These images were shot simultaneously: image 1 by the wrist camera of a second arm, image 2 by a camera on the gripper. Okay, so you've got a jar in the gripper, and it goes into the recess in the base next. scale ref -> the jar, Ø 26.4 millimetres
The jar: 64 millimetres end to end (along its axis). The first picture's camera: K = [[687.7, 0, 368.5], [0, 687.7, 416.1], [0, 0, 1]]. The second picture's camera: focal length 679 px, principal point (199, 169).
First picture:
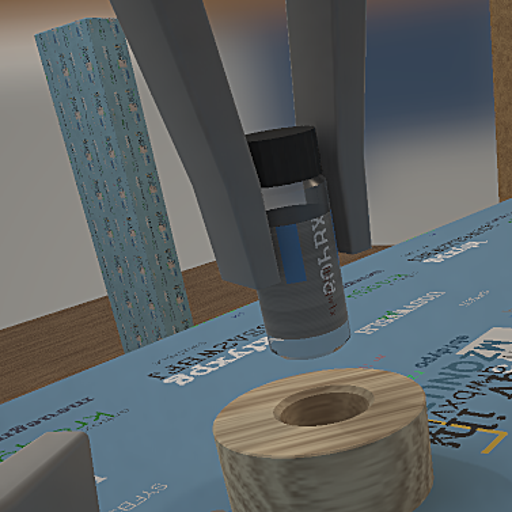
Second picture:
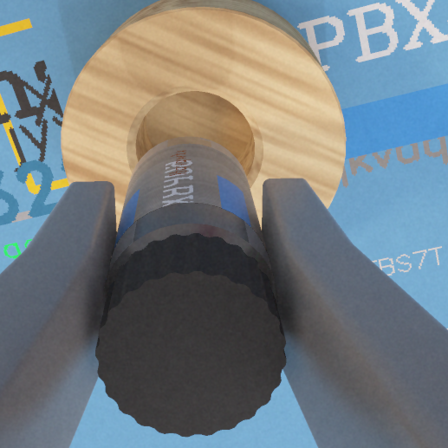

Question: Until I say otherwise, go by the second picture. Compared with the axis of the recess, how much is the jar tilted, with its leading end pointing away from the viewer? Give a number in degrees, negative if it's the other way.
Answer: 4

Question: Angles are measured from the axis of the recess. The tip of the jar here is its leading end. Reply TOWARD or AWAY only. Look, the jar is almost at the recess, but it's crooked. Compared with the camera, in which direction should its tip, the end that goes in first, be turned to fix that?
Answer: TOWARD

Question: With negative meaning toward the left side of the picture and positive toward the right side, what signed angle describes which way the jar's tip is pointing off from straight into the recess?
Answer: -3°

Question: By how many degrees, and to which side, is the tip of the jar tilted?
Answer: 3° to the left

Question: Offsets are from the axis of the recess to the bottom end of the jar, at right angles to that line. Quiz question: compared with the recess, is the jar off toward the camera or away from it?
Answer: Away from it

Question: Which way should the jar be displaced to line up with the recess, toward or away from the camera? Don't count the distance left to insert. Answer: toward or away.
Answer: toward

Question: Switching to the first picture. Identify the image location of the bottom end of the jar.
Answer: (311, 345)

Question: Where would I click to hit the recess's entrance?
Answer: (323, 404)

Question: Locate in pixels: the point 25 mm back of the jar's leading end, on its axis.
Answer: (296, 269)

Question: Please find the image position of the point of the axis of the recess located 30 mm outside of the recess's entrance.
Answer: (309, 316)

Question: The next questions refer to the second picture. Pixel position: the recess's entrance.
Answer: (194, 151)

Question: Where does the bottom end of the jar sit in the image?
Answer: (188, 191)

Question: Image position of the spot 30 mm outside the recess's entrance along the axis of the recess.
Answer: (187, 201)

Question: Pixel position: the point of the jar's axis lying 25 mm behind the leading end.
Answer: (189, 237)

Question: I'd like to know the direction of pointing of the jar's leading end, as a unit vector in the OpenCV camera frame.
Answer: [-0.02, -0.31, 0.95]

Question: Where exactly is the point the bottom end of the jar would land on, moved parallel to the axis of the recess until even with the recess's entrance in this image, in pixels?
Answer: (193, 159)

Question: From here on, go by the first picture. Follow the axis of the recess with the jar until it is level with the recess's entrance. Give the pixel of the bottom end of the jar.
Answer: (320, 402)
